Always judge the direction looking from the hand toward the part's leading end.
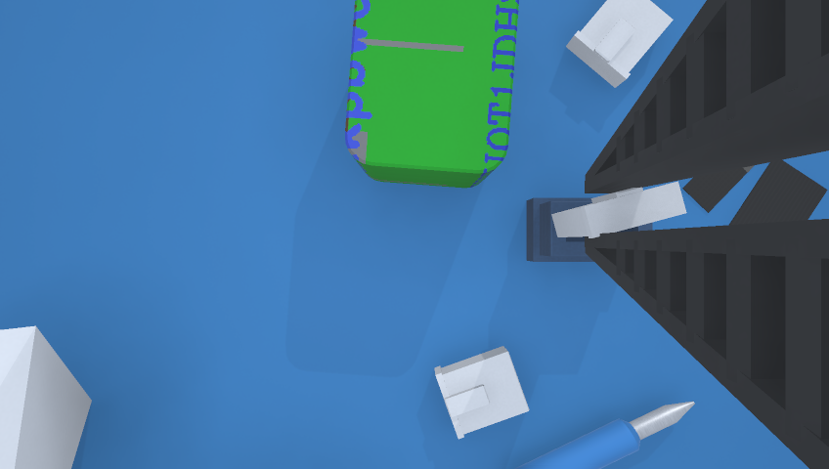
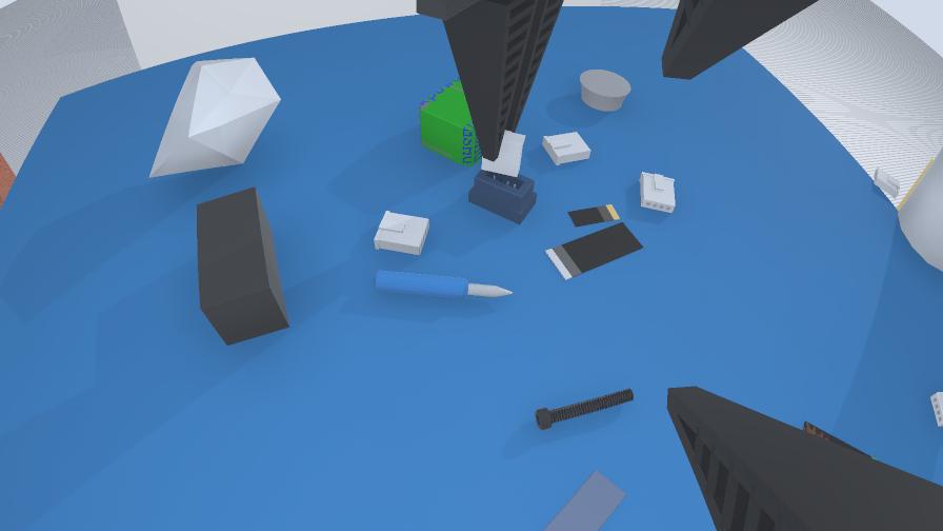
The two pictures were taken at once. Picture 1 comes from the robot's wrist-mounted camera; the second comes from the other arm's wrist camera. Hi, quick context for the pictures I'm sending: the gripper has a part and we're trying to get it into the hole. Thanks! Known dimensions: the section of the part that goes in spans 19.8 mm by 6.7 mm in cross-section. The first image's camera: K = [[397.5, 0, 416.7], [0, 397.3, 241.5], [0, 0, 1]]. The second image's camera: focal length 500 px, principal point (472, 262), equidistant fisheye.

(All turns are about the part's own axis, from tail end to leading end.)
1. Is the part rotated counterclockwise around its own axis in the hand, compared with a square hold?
yes

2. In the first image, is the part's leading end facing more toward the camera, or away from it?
away

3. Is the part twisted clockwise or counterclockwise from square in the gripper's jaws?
counterclockwise
